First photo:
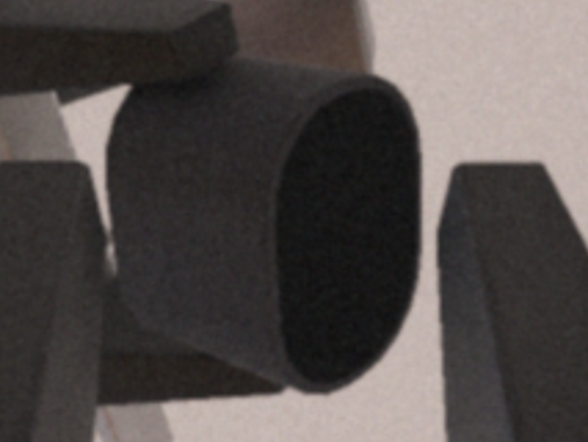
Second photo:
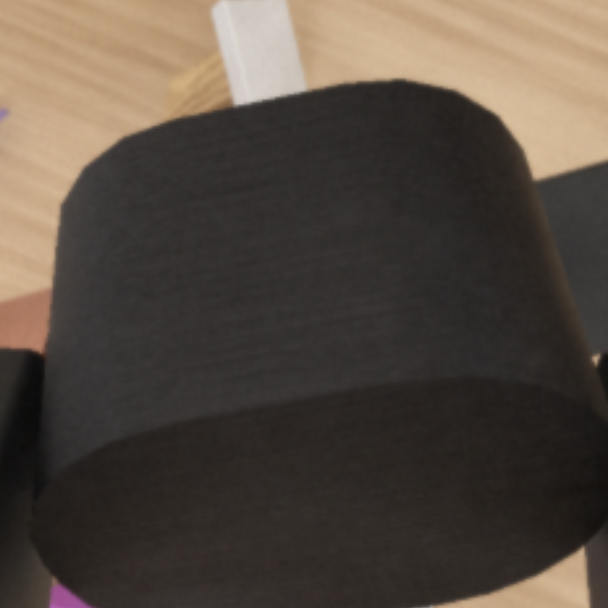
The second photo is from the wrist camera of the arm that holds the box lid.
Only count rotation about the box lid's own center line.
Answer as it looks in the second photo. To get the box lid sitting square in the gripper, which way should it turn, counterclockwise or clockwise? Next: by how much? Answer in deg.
Clockwise, 10°
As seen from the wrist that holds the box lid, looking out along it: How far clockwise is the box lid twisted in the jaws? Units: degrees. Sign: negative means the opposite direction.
-10
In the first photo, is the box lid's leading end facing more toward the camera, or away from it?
Toward
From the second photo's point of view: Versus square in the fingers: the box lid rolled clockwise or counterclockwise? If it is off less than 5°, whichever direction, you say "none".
Counterclockwise
